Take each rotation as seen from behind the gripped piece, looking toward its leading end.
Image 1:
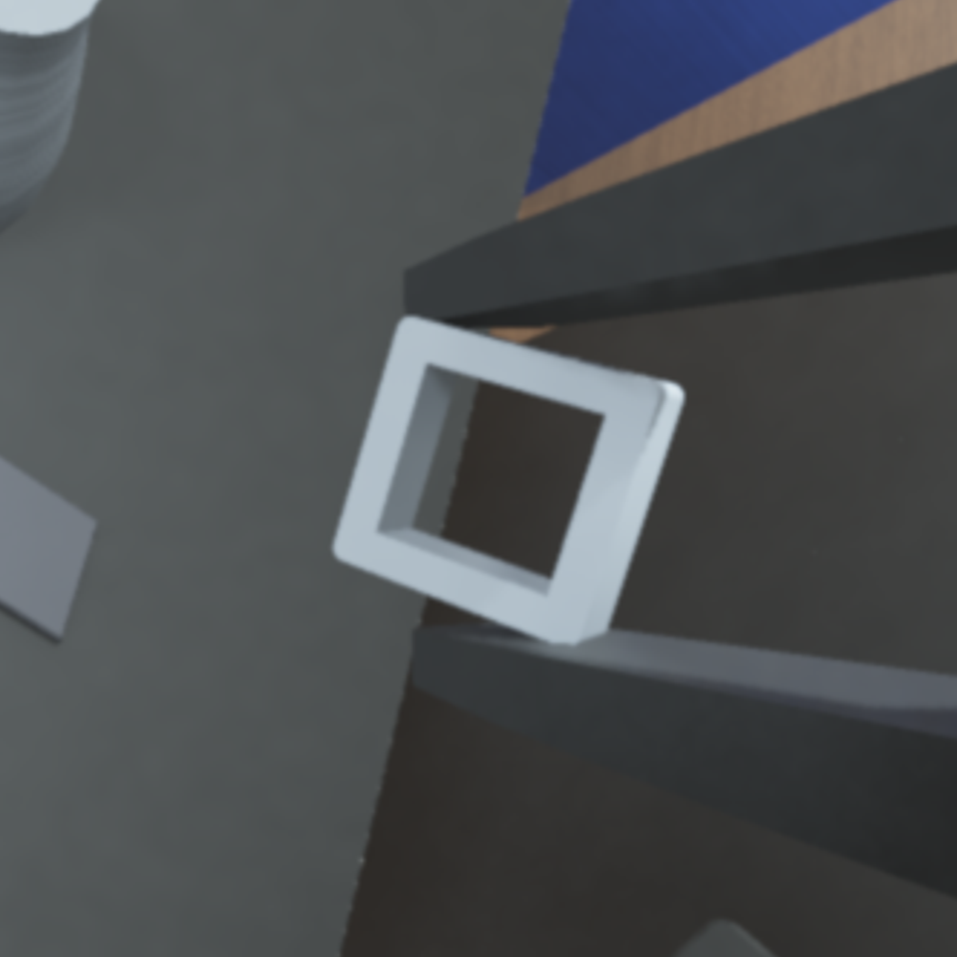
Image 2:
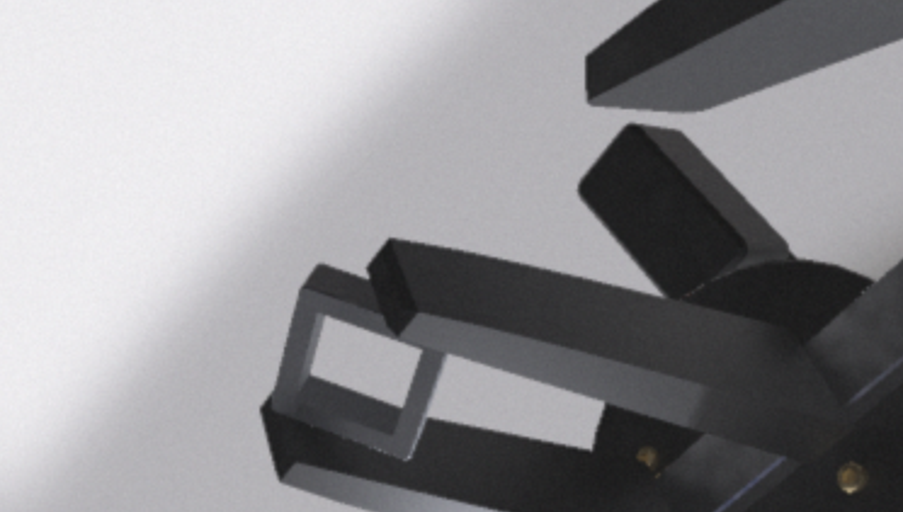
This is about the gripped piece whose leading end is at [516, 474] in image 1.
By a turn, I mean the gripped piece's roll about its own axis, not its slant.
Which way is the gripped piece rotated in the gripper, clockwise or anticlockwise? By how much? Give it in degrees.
clockwise, 19°
